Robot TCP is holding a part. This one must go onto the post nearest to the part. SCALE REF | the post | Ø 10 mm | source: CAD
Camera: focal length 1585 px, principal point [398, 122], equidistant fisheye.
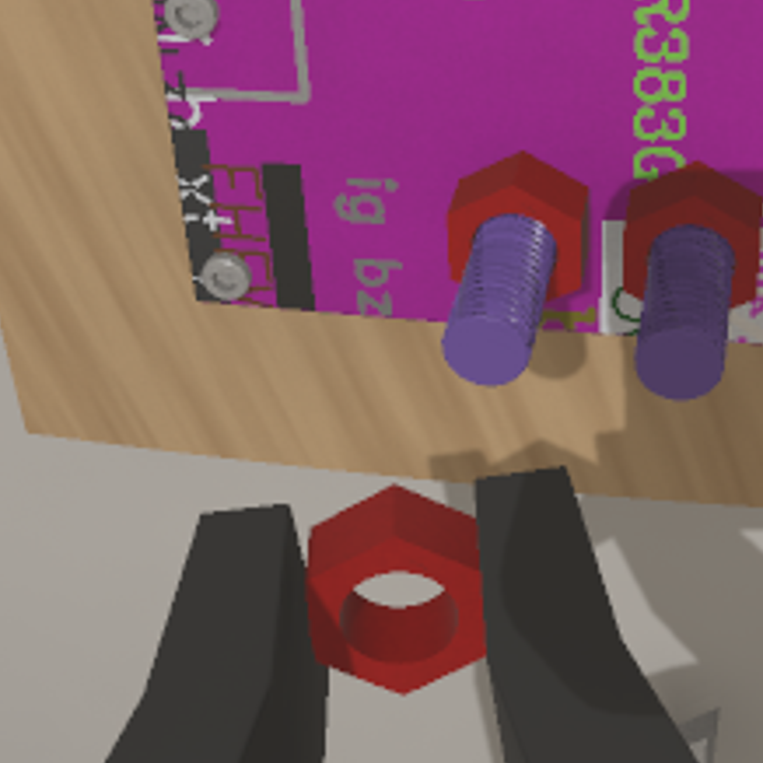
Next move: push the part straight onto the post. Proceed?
Not yet. Tilt the part's rear end 10° left and 11° away from the camera, pivoting on its leading end. Shift the part 0.0021 m right and 0.0017 m towards the camera. Then push it straight on.

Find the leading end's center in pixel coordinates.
[399, 562]

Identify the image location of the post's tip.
[485, 352]

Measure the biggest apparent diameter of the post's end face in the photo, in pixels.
88 px

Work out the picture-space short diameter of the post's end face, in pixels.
69 px

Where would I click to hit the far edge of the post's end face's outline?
[475, 385]

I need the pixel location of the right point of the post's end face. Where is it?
[527, 365]

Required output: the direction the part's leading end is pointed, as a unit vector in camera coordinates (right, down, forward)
[0.00, -0.36, 0.93]

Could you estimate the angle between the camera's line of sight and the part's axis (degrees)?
37°

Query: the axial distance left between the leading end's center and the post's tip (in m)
0.0321 m

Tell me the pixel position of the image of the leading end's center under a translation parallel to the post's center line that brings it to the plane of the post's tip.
[462, 359]

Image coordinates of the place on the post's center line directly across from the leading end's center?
[424, 557]
